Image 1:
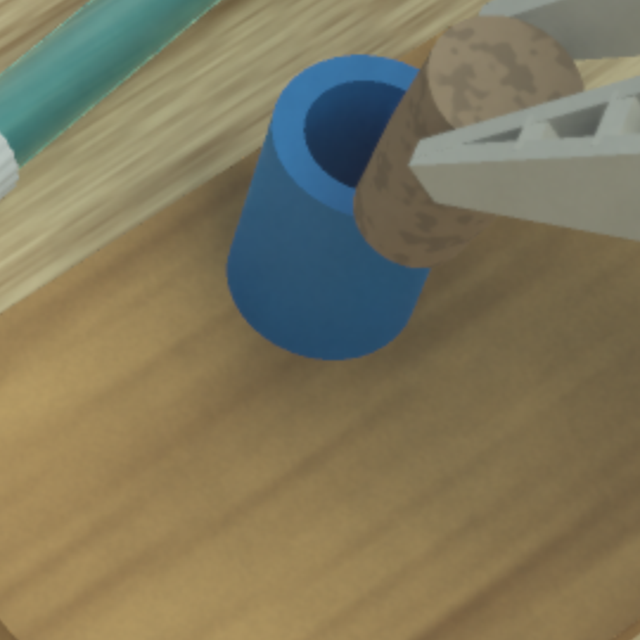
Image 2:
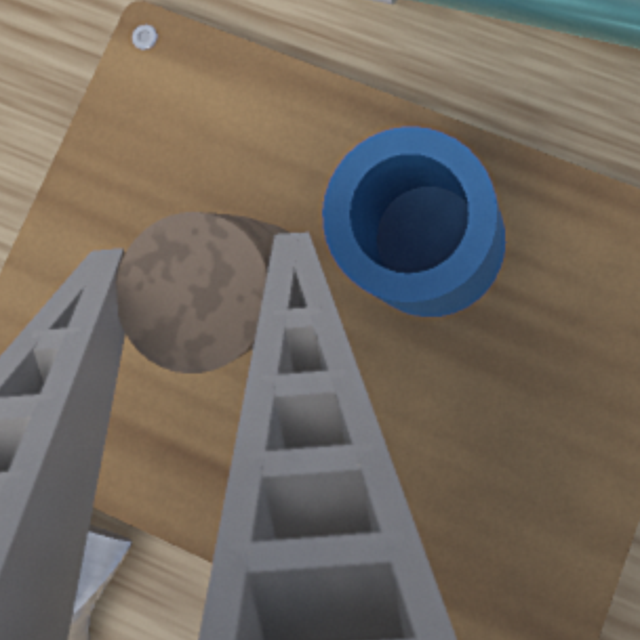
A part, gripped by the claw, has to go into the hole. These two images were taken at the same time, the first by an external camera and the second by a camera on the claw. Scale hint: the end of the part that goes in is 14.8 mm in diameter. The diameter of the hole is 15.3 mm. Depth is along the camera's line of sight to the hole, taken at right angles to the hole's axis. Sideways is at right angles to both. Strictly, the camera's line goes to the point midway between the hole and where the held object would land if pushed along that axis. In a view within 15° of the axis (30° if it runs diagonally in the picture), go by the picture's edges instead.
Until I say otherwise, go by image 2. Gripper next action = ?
Tilt the part's tail end 8° up in the image, pivoting on its tip. Shift the part 16.5 mm right and 9.0 mm up in the image. Then guide it straight in.
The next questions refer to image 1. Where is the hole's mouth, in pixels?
(373, 136)
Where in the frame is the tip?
(411, 214)
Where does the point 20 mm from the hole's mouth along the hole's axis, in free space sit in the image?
(412, 27)
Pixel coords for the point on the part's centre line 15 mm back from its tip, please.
(461, 145)
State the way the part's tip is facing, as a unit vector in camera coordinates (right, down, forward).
[-0.12, 0.45, 0.89]
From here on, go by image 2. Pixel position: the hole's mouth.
(409, 212)
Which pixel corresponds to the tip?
(259, 276)
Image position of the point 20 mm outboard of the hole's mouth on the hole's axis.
(390, 188)
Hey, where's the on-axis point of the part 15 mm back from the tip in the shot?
(225, 284)
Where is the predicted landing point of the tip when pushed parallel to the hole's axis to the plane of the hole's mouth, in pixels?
(280, 285)
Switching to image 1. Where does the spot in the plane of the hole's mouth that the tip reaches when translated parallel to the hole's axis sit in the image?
(385, 278)
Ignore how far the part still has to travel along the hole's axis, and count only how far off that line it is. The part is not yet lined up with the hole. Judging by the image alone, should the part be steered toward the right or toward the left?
Toward the left
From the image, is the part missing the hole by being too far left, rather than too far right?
No
